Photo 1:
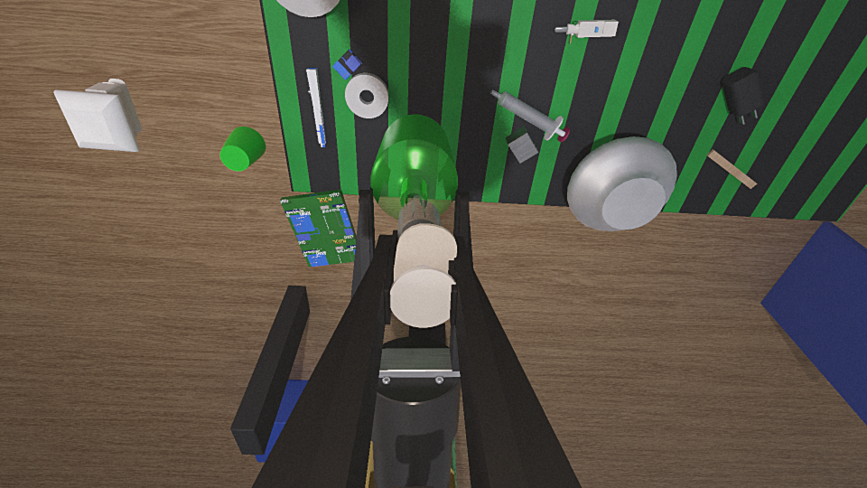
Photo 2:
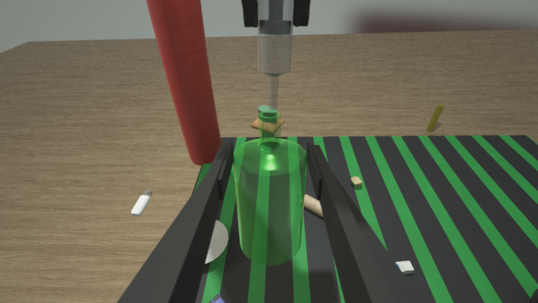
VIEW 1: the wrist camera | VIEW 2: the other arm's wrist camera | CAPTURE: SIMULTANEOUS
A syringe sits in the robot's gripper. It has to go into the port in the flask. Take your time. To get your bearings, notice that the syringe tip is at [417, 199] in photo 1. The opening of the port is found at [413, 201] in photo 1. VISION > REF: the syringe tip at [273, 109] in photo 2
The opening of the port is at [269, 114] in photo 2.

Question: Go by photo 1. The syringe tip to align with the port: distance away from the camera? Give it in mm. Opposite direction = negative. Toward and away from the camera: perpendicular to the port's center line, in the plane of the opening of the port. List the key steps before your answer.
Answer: Photo 1: tip at [417, 199], port at [413, 201]
Photo 2: tip at [273, 109], port at [269, 114]
Let g be the gap along the axis, d the offset away from photo 1's camera, and s the offset to the right in photo 1
s ≈ 2.0 mm
In photo 1 it looks -0.8 mm out along the axis: 0.36 g + 0.93 d - 0.01 s = -0.8
In photo 2 it looks 3.0 mm out along the axis: 0.94 g - 0.35 d - 0.01 s = 3.0
Solving: g = 2.5 mm, d = -1.8 mm
Answer: 1.8
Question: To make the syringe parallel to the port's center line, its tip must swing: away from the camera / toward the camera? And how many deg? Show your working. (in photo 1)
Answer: Tip at [417, 199]
50 mm back along its center line: [421, 247]
If it were straight, that would be at [417, 246]
The difference has a component of 1.1 px away from the camera
At about 2.34 px/mm, that's 1.1 / 2.34 = 0.5 mm
Its back end leans asin(0.5 / 50) = 1° that way, so its tip points toward the camera
Answer: away, 1°
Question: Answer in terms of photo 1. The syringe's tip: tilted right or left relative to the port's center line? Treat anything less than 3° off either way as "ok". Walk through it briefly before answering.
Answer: Tip at [417, 199]
50 mm back along its center line: [421, 247]
If it were straight, that would be at [417, 246]
The difference has a component of 3.6 px right
At about 2.63 px/mm, that's 3.6 / 2.63 = 1.4 mm
Its back end leans asin(1.4 / 50) = 2° that way, so its tip points left
Answer: ok
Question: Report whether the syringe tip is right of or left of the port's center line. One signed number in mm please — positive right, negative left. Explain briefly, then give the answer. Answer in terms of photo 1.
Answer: Tip at [417, 199], port at [413, 201]
Gap along the axis ≈ 2.6 mm
Pushed straight in, it lands at [417, 197]
Its miss has a component of 4.0 px right
Scale that way ≈ 2.02 px/mm
Offset = 4.0 / 2.02 = 2.0 mm
Answer: 2.0
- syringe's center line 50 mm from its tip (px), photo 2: [275, 14]
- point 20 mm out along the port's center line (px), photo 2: [269, 80]
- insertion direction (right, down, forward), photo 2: [0.01, 0.87, 0.49]
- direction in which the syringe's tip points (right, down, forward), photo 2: [-0.02, 0.87, 0.49]
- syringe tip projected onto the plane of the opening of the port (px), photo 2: [273, 113]
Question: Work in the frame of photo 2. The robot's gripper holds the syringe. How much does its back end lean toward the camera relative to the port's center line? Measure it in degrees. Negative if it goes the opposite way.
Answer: 1
